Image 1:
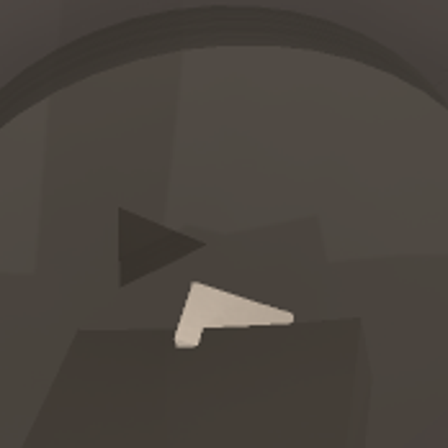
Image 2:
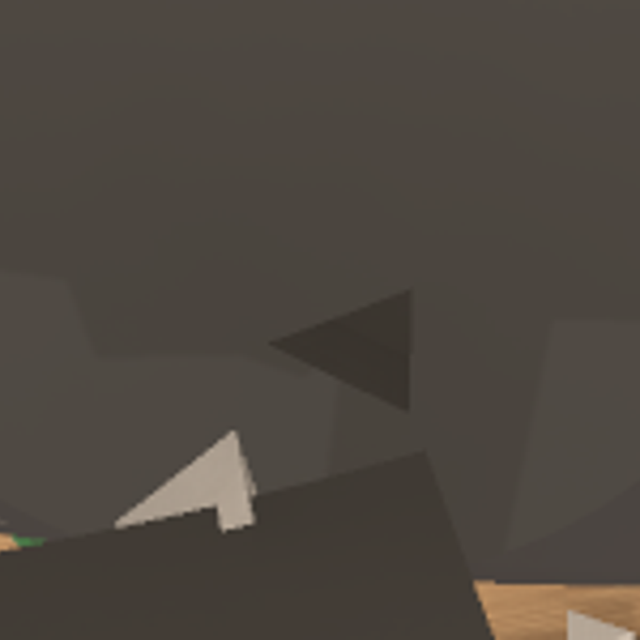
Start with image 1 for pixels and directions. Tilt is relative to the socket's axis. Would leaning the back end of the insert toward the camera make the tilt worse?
No
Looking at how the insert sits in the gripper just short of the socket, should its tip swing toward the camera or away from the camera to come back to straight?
Its tip should swing 4° away from the camera.
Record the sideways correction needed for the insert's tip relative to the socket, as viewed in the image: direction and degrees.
Left, 17°
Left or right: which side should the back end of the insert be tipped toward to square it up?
Right
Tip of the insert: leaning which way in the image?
Right
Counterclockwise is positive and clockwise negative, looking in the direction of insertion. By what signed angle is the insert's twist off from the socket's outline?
+12°
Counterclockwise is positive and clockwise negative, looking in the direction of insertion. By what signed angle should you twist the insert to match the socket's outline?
-12°
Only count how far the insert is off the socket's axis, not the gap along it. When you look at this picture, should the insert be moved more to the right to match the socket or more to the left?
left
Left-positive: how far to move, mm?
8.7 mm
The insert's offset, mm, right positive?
8.7 mm
